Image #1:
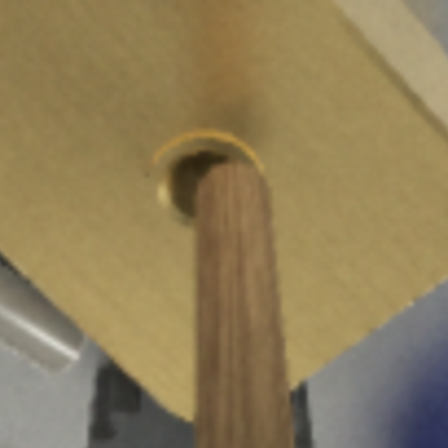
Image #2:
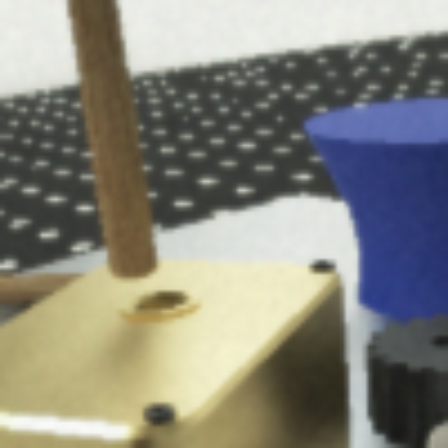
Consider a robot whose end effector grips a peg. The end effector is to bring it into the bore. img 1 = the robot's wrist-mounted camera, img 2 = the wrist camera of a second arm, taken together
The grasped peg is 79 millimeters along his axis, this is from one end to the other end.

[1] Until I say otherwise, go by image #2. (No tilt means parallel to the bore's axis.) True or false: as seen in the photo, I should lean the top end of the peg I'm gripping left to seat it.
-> False

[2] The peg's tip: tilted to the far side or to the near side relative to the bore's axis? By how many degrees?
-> Far side, 1.1 degrees

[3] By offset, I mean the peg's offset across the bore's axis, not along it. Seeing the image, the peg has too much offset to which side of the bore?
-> The left
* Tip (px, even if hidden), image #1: [233, 191]
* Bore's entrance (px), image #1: [205, 189]
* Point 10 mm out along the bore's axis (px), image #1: [206, 229]
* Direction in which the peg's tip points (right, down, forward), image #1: [-0.01, -0.31, 0.95]
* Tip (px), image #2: [135, 274]
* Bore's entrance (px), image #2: [159, 301]
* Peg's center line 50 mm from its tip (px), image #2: [96, 30]
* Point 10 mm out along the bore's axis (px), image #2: [153, 253]
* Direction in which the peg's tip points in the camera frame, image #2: [0.14, 0.91, 0.39]
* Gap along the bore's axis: 5.5 mm
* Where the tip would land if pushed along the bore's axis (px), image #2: [138, 300]
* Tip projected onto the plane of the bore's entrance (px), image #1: [232, 170]
